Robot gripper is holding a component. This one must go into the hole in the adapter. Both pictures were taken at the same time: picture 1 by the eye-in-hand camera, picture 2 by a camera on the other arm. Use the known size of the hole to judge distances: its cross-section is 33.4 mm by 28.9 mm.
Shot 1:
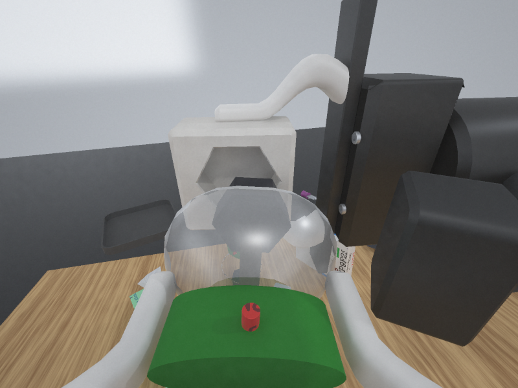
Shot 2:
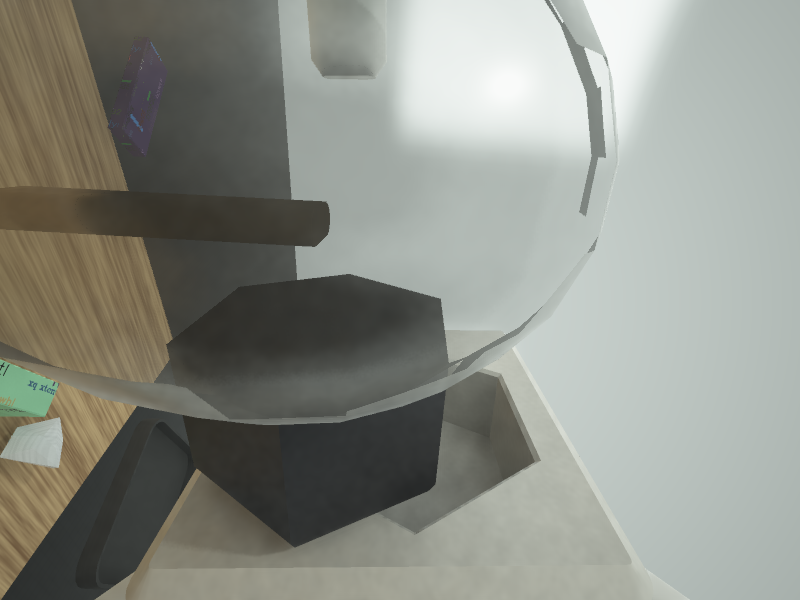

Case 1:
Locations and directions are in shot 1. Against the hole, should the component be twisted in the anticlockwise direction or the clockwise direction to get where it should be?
anticlockwise
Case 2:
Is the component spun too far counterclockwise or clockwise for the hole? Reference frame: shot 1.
Clockwise
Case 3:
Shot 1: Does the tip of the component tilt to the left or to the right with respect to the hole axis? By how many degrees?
1° right
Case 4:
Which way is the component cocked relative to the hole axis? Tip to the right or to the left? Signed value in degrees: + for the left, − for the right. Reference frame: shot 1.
-1
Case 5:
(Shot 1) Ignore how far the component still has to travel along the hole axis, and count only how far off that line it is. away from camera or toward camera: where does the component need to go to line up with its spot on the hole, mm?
toward camera, 9.2 mm
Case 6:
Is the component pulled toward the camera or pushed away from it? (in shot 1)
pushed
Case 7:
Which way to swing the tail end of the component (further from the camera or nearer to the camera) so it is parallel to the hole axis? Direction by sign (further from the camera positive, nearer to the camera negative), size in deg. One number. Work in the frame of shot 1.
+2
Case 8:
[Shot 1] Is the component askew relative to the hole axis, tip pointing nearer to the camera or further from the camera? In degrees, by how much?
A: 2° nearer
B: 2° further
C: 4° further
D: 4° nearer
B
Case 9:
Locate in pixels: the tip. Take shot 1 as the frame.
x=252, y=203
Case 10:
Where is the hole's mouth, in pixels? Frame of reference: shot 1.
x=238, y=182
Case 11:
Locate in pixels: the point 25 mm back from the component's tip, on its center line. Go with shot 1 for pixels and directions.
x=251, y=242
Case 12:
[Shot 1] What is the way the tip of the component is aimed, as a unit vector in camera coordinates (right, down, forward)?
[-0.01, -0.47, 0.88]
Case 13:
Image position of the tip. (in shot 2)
x=329, y=435
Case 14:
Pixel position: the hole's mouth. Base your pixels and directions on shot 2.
x=408, y=410
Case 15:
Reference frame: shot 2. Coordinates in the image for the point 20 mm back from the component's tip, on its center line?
x=323, y=280
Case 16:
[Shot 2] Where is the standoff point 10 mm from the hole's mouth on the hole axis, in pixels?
x=409, y=346
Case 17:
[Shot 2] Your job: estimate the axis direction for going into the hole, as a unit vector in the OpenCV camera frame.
[-0.01, 0.92, 0.40]
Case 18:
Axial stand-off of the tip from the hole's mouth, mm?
0.6 mm
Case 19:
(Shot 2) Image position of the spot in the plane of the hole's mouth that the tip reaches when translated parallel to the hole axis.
x=330, y=439
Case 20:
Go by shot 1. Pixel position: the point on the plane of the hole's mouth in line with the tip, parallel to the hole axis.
x=252, y=202
